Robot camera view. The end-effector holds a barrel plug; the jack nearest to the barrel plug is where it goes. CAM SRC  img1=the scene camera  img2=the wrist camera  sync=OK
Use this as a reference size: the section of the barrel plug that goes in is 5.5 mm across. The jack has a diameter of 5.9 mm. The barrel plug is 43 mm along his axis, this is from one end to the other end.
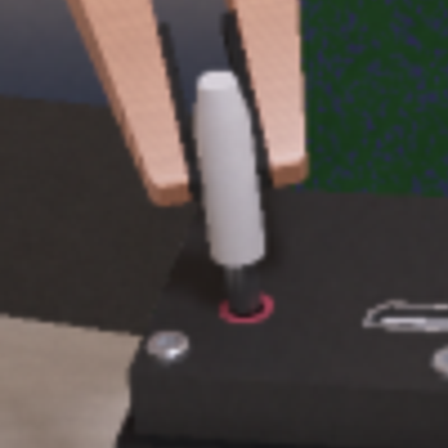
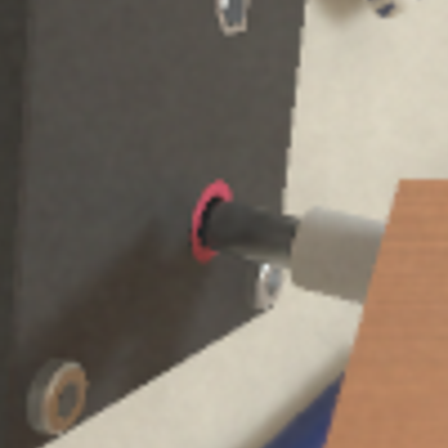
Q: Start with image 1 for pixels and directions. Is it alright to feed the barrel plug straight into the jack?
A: Yes. It's lined up and straight, so guide it straight in.
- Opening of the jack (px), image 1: (246, 307)
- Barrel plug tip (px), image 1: (245, 307)
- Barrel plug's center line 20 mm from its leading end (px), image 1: (232, 203)
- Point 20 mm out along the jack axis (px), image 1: (233, 204)
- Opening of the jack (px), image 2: (211, 221)
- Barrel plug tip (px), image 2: (212, 223)
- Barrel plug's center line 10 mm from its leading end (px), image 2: (299, 244)
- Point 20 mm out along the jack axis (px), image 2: (388, 265)
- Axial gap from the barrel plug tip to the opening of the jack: 0 mm
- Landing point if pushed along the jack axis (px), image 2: (211, 223)
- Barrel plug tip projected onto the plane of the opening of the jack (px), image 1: (245, 307)
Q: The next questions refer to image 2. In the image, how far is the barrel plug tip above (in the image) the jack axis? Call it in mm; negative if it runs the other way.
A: 0
